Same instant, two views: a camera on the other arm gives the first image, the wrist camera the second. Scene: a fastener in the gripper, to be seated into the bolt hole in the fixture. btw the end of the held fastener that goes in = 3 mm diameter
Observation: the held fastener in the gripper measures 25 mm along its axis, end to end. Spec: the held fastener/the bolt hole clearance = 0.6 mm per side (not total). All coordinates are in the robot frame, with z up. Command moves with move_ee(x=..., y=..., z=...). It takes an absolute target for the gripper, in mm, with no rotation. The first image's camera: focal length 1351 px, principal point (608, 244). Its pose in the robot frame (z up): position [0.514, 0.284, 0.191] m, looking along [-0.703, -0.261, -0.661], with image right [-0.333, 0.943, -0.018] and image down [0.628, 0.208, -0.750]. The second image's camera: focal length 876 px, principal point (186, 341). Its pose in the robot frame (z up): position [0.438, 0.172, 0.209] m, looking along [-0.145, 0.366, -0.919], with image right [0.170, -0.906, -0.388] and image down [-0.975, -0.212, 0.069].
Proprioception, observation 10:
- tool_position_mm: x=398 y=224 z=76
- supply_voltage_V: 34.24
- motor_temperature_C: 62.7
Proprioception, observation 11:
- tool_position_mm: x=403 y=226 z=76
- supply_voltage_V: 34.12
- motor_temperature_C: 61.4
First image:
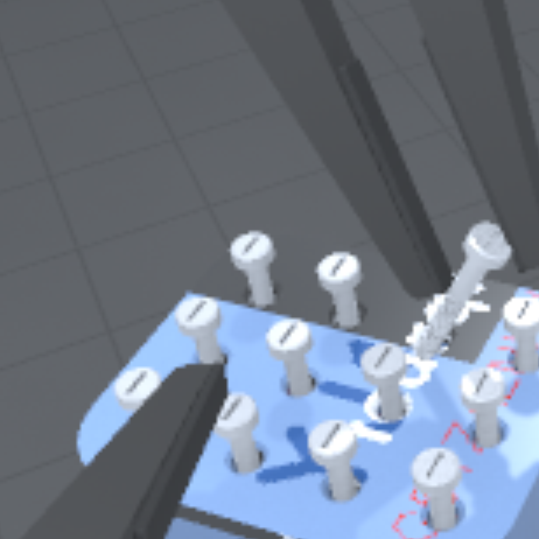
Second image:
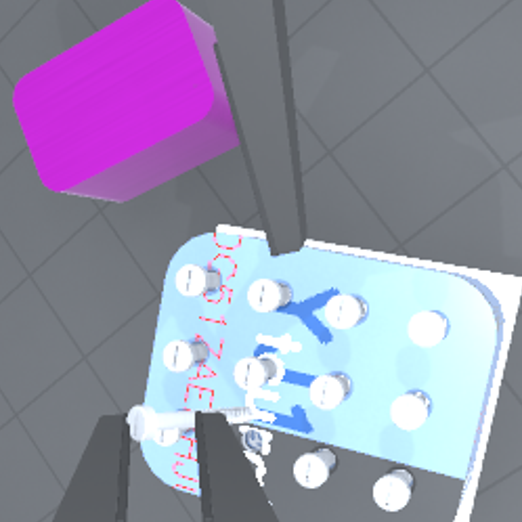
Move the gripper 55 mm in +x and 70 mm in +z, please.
move_ee(x=458, y=226, z=146)
